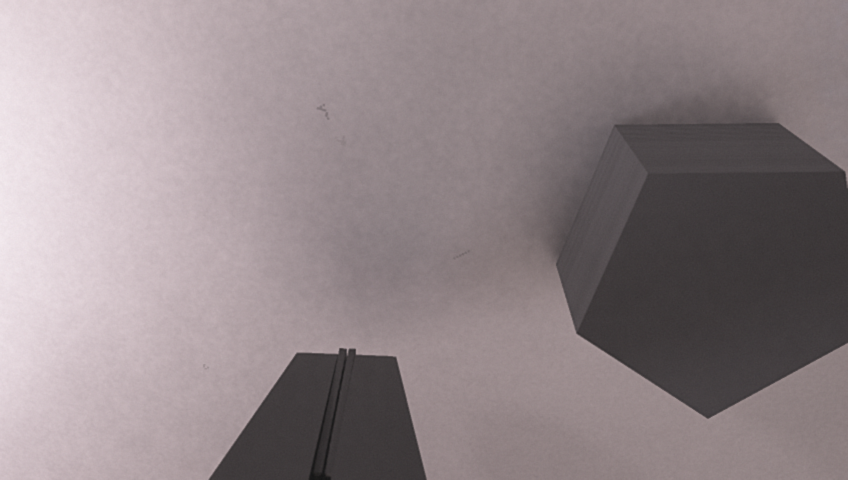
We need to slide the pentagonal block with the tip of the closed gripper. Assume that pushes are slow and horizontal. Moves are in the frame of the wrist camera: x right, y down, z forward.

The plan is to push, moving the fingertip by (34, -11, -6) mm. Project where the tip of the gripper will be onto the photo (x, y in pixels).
(602, 304)

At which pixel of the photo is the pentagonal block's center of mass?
(703, 256)

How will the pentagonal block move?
It slides along with almost no turn.

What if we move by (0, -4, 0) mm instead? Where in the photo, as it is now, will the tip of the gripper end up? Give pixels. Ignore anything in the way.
(348, 352)

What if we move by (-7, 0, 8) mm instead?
(307, 368)
